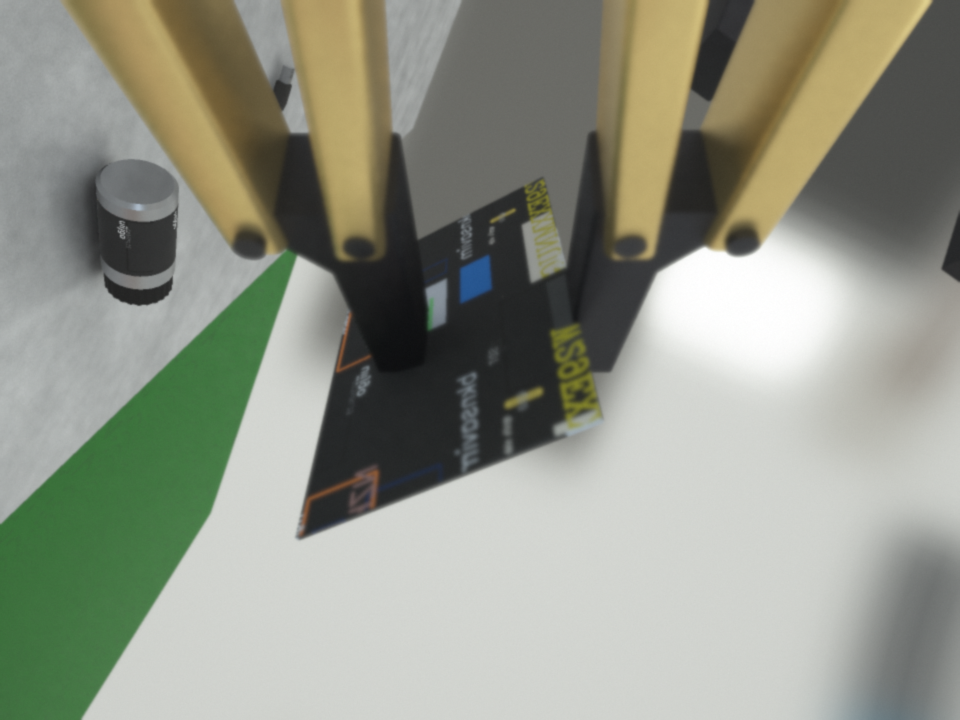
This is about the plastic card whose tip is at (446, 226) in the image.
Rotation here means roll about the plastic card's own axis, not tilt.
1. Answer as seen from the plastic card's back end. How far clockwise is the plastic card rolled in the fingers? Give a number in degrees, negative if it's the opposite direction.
-27
